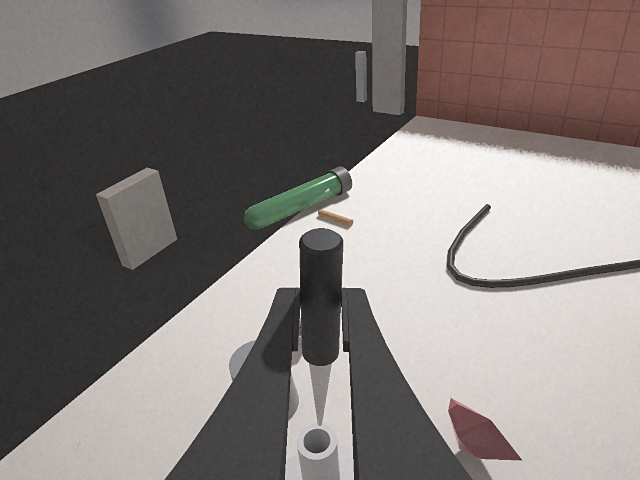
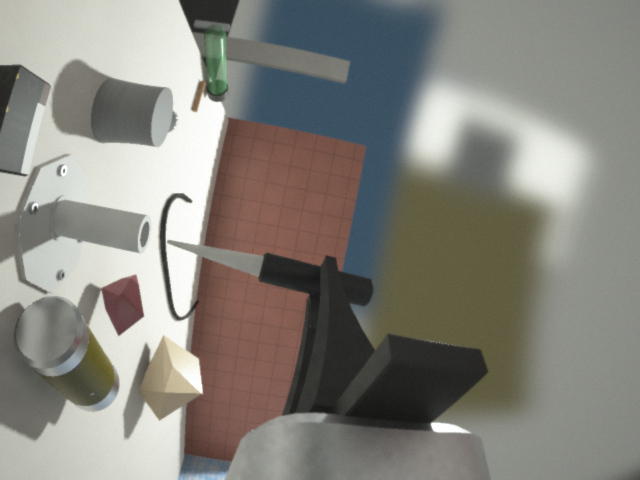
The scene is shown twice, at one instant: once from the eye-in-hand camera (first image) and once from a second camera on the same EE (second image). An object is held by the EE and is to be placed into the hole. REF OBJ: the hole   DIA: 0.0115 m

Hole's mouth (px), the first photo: [316, 440]
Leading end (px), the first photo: [319, 423]
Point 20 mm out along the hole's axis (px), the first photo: [313, 410]
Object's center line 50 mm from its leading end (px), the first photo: [320, 339]
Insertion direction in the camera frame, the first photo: [0.07, 0.82, 0.56]
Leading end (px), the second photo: [167, 241]
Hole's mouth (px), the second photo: [144, 234]
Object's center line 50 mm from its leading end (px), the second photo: [276, 270]
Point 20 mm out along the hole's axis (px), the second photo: [187, 242]
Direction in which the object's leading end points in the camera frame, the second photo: [-0.95, -0.25, -0.18]
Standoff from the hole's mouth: 10 mm
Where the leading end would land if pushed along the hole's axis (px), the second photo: [145, 237]
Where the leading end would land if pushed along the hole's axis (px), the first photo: [321, 439]

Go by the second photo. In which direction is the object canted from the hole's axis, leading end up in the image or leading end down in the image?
Up

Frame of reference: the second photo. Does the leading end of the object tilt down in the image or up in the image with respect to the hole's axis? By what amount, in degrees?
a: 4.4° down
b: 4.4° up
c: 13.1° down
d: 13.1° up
b

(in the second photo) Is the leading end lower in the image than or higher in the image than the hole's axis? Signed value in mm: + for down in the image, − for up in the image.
1

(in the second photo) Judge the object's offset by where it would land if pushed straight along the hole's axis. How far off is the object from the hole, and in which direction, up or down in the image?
1 mm down

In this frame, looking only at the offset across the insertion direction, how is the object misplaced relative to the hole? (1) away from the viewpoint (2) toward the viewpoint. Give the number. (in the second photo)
1

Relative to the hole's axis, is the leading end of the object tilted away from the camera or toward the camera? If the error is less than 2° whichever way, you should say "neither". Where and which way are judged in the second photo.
neither

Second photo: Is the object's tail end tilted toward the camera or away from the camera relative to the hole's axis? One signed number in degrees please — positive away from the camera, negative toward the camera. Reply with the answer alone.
1.3

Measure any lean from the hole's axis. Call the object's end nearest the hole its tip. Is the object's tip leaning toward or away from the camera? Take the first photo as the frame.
It's leaning away from the camera.

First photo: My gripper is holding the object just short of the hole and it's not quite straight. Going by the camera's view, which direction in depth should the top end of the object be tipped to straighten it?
Away from the camera

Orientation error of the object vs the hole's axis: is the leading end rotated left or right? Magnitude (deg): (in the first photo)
Left, 4.0°

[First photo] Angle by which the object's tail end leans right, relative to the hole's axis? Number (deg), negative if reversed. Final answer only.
4.0
